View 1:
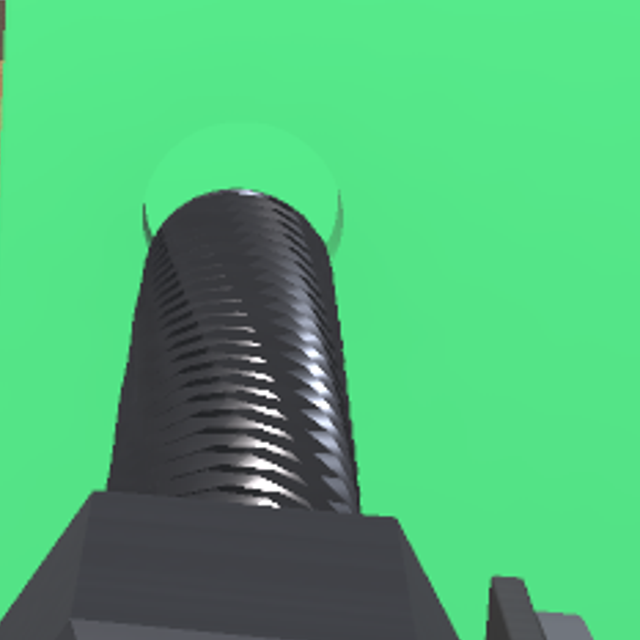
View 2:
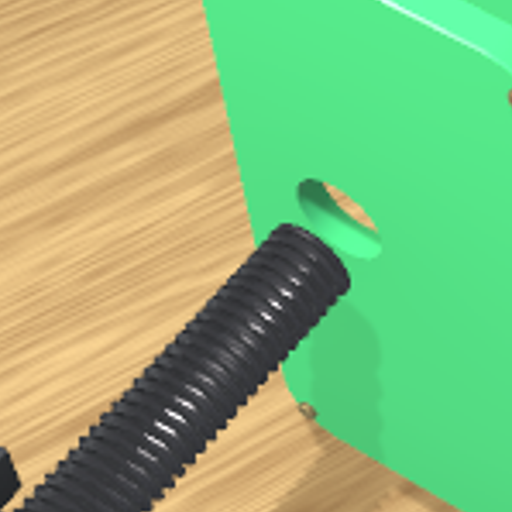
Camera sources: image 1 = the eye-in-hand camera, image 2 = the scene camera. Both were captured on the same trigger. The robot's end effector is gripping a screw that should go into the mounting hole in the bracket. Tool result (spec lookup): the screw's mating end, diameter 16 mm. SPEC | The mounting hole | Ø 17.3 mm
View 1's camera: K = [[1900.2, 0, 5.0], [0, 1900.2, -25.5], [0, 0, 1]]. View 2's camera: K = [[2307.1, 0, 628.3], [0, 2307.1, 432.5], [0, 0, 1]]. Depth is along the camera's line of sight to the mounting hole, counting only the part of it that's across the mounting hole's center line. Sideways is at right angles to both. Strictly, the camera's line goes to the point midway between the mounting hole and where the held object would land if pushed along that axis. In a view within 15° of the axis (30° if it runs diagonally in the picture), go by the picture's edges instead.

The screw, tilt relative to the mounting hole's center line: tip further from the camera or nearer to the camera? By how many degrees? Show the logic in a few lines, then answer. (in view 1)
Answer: If it were straight, the screw would be seen about 18° from end-on
It's seen about 20° from end-on
Its back end leans 20 - 18 = 2° further from the camera, so its tip points nearer to the camera
Final answer: 2° nearer
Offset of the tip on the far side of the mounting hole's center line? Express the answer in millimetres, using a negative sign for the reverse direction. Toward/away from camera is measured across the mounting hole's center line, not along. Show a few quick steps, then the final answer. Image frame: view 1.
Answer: View 1: tip at x=236, y=275, mounting hole at x=242, y=218
View 2: tip at x=314, y=256, mounting hole at x=339, y=219
Let g be the gap along the axis, d the offset away from view 1's camera, and s the offset to the right in view 1
s ≈ -0.7 mm
In view 1 it looks 4.7 mm out along the axis: 0.28 g + 0.96 d + 0.01 s = 4.7
In view 2 it looks 7.2 mm out along the axis: 0.9 g + 0.36 d - 0.25 s = 7.2
Solving: g = 6.6 mm, d = 3.0 mm
Final answer: 3.0
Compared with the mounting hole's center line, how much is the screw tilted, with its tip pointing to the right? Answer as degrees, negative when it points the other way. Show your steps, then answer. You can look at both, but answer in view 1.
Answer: Tip at x=236, y=275
50 mm back along its center line: x=231, y=569
If it were straight, that would be at x=251, y=545
The difference has a component of 21.9 px to the left
At about 17.45 px/mm, that's 21.9 / 17.45 = 1.3 mm
Its back end leans asin(1.3 / 50) = 1° that way, so its tip points to the right
Final answer: 1
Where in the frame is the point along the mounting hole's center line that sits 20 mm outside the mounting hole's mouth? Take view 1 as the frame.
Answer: x=247, y=292
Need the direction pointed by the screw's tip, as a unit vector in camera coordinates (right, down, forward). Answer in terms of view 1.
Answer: [0.13, -0.18, 0.97]
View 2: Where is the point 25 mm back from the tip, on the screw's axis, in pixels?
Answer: x=216, y=364
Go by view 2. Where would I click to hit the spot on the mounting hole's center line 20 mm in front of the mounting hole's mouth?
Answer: x=263, y=303
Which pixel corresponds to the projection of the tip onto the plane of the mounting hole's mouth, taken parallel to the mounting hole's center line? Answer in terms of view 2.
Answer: x=338, y=229
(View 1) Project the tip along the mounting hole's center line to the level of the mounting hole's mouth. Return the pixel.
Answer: x=235, y=251
